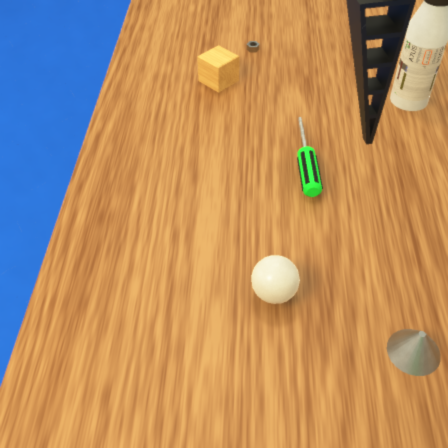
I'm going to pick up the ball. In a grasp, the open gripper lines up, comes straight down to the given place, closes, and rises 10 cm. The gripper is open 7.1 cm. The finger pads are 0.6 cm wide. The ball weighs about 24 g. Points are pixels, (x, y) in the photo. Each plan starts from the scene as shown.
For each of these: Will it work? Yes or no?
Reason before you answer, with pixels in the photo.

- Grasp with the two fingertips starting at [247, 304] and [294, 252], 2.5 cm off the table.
Way in: clear.
The fingers overlap it by 1.7 cm from their tips.
Width at the pads: 4.1 cm
Once gripped, the pads press on it about 10° from head-on.
Weight: about 24 g
Center of mass: [275, 279], 0.2 cm horizontally from the middle of where it's gripped
The pads can hold that.
Answer: Yes

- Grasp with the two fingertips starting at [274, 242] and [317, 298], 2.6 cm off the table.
Way in: clear.
The fingers overlap it by 0.9 cm from their tips.
They meet a corner or a slope.
That's too steep for friction to hold.
Answer: No
